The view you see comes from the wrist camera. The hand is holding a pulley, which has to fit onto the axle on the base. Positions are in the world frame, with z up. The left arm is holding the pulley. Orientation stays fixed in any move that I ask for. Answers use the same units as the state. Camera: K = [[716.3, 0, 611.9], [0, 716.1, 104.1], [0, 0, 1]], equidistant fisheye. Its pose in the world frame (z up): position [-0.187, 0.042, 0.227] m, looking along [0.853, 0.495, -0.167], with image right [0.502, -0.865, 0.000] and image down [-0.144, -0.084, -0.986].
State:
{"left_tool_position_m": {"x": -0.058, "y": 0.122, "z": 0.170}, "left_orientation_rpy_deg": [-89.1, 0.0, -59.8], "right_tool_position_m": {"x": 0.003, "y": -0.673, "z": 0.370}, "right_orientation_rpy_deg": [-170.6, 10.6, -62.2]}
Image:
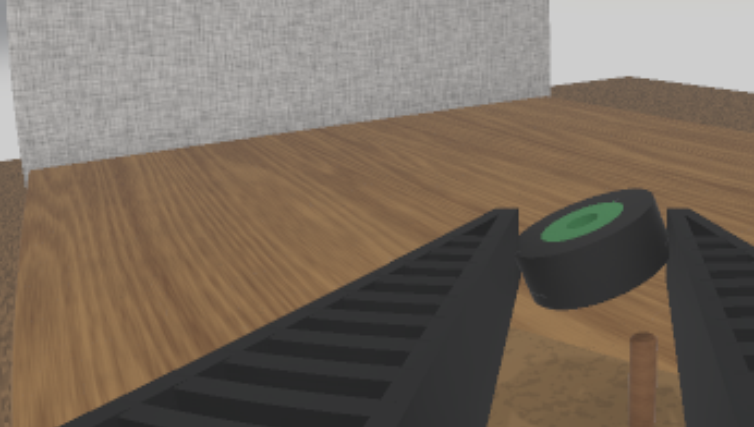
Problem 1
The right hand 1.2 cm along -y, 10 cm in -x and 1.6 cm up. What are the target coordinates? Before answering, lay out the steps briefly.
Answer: Now at {"x": 0.003, "y": -0.673, "z": 0.370}
Move by {"x": -0.100, "y": -0.012, "z": 0.016}
x: 0.003 - 0.100 = -0.097
y: -0.673 - 0.012 = -0.685
z: 0.370 + 0.016 = 0.386
Final answer: {"x": -0.097, "y": -0.685, "z": 0.386}
